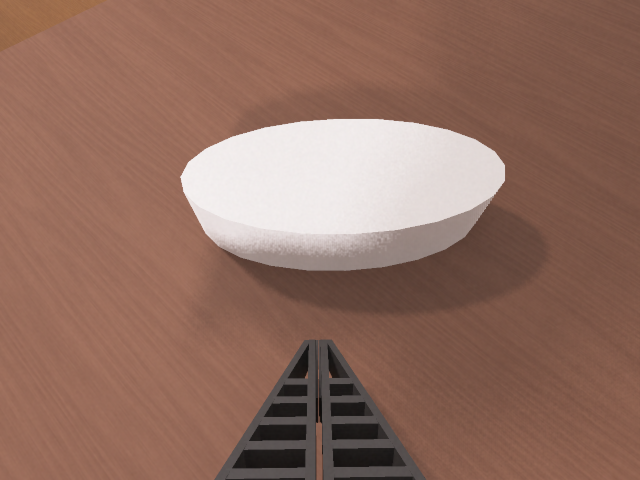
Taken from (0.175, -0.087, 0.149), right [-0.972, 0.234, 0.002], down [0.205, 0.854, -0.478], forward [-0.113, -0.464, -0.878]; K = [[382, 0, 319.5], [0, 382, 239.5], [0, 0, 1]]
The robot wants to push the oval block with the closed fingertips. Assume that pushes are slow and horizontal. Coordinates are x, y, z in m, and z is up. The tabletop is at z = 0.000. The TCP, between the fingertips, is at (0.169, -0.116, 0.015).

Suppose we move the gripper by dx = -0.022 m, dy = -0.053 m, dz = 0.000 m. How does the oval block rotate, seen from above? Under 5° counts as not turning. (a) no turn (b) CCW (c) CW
a
